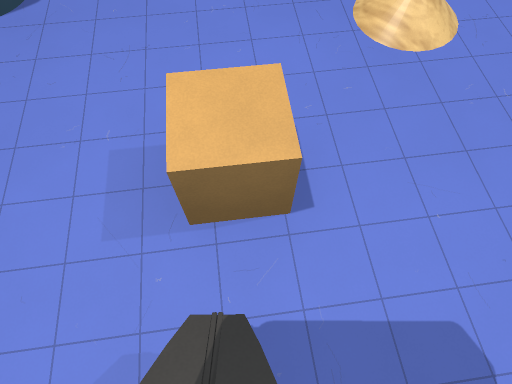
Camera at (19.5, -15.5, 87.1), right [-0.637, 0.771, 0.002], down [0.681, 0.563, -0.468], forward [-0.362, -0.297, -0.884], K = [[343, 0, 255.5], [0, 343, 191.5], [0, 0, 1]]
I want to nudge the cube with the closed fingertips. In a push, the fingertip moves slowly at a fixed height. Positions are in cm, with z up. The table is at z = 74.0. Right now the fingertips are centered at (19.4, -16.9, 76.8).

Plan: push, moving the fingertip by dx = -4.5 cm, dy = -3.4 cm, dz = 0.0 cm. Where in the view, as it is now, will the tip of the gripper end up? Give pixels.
(233, 162)

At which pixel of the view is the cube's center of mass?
(232, 148)

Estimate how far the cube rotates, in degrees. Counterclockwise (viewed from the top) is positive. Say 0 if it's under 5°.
0
